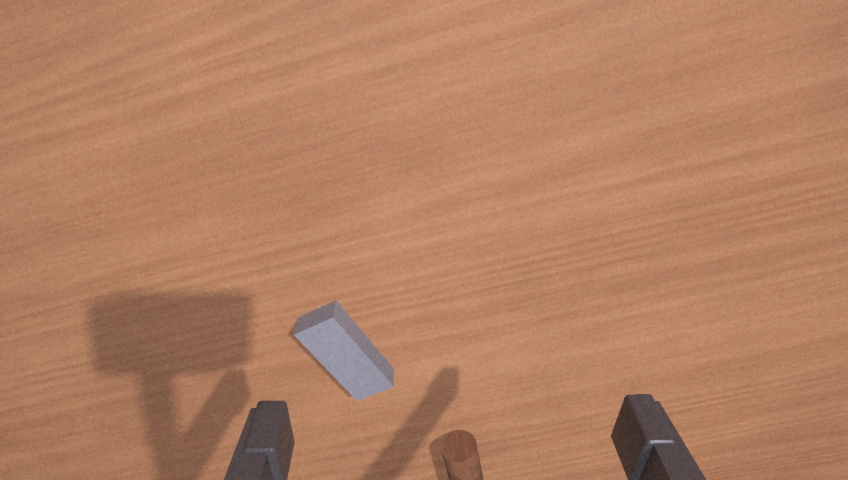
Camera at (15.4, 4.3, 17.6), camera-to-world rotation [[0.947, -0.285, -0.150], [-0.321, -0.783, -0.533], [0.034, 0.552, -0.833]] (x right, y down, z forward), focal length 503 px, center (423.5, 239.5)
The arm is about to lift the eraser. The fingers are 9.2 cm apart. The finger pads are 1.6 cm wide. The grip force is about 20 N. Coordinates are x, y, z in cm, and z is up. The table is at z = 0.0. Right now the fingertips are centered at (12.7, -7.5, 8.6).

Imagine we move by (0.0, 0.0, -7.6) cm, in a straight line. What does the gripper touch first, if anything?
Nothing

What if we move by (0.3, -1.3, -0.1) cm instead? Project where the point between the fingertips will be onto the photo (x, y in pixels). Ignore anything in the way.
(479, 439)

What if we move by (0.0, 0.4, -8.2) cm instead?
(436, 245)

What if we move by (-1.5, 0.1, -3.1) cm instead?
(403, 349)

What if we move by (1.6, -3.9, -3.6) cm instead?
(517, 390)
